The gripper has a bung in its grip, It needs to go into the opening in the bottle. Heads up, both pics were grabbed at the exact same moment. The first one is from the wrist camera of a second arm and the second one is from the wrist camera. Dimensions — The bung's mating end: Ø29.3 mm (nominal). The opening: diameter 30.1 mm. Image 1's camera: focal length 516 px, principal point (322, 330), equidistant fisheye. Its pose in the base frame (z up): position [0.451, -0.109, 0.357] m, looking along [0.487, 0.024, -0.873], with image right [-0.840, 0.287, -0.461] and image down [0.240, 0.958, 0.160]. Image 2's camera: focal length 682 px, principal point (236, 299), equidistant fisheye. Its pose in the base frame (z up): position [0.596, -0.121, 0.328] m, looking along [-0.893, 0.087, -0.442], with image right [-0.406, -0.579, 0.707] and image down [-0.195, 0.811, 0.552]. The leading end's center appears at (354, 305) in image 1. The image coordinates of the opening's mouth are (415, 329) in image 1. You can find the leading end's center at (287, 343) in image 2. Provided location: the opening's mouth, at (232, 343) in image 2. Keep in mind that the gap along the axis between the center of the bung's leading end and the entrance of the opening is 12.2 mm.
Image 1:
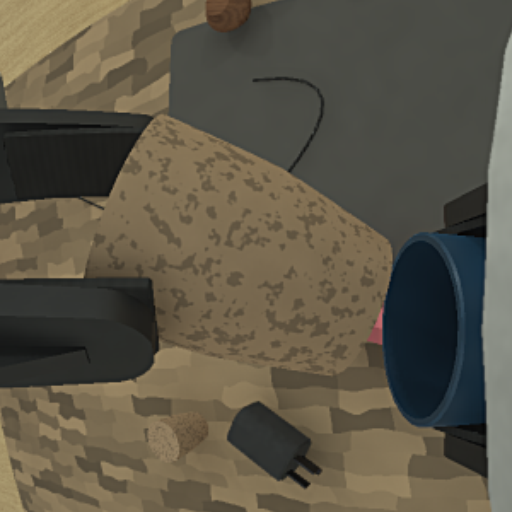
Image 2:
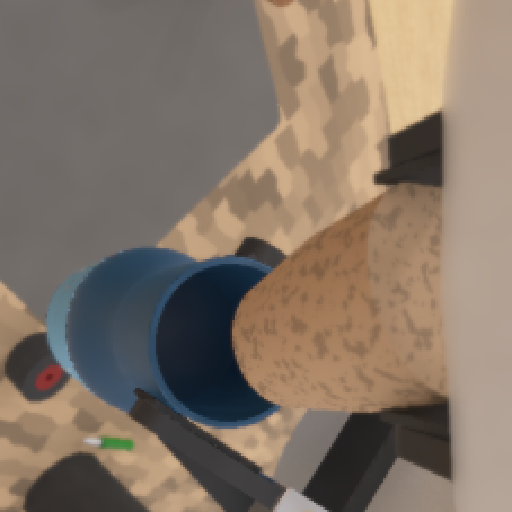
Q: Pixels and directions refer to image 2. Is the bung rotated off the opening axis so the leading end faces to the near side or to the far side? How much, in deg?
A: Near side, 12°
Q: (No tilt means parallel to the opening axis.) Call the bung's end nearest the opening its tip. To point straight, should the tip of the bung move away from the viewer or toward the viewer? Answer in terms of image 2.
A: away
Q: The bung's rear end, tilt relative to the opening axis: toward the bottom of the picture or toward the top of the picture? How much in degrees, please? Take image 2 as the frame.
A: Up, 16°
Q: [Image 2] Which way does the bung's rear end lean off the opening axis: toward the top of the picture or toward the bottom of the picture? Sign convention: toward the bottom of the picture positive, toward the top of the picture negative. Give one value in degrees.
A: -16
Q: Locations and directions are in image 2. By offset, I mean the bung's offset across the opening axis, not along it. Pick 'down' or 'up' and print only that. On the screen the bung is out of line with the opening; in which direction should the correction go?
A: down
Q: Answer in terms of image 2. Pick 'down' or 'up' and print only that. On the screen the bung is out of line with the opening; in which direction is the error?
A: up
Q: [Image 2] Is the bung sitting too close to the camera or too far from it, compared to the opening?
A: Too far
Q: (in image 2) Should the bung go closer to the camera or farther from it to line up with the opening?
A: Closer
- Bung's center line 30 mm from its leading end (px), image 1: (168, 232)
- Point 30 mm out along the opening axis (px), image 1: (234, 328)
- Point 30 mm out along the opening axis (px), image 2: (302, 352)
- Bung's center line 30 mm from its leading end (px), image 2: (412, 299)
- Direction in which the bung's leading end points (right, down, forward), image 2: [-0.54, 0.26, 0.80]
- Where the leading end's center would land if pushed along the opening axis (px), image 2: (260, 340)
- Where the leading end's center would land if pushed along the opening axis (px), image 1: (426, 307)
